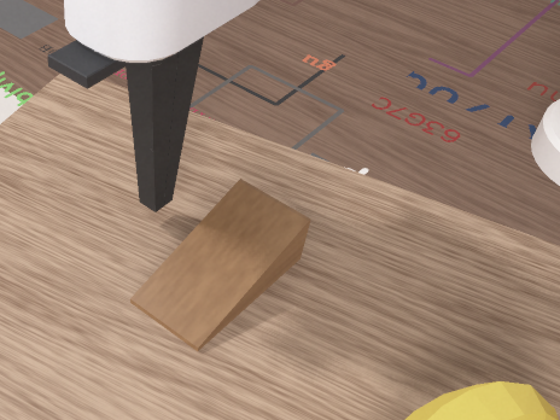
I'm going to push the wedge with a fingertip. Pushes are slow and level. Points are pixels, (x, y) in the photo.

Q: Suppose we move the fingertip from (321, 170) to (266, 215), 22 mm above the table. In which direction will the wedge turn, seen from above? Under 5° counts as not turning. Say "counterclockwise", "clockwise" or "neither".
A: neither
